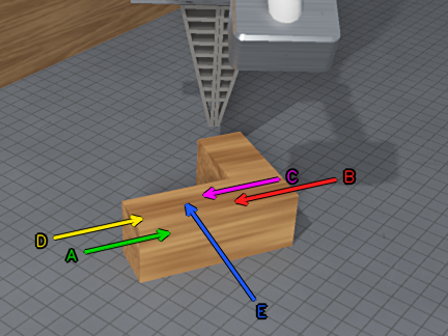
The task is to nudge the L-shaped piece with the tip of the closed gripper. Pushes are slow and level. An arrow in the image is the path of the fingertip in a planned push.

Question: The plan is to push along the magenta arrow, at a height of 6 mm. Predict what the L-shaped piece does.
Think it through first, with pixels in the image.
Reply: The push goes from (277, 179) to (205, 194).
In the image, it goes mostly left.
The center of mass is at (218, 208). Projected to the push's height, it's at (217, 223).
The push's line passes above the center of mass.
Pushing left, above the center of mass, turns it counterclockwise.
Answer: It slides, and turns counterclockwise by about 30° (seen from above).
